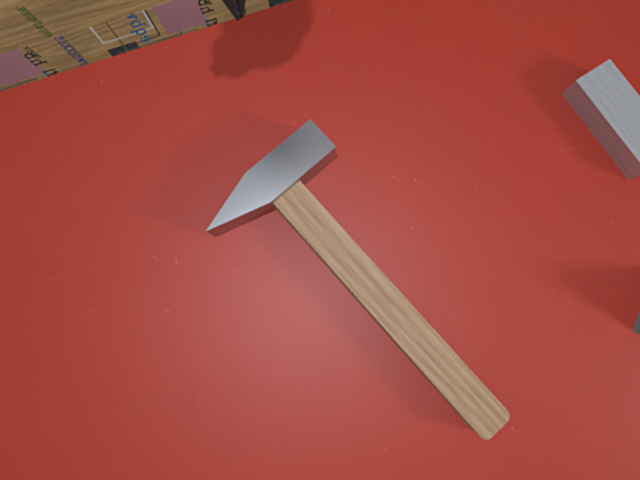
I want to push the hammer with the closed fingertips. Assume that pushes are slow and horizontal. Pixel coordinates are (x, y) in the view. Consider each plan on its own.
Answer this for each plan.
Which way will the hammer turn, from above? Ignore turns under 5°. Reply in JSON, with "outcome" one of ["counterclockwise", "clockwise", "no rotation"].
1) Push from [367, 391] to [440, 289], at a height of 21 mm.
{"outcome": "counterclockwise"}
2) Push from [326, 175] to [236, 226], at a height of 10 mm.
{"outcome": "clockwise"}
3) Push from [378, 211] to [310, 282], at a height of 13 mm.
{"outcome": "clockwise"}
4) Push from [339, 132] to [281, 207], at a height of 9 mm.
{"outcome": "no rotation"}
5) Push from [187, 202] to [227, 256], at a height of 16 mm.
{"outcome": "counterclockwise"}
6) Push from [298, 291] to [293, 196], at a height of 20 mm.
{"outcome": "counterclockwise"}
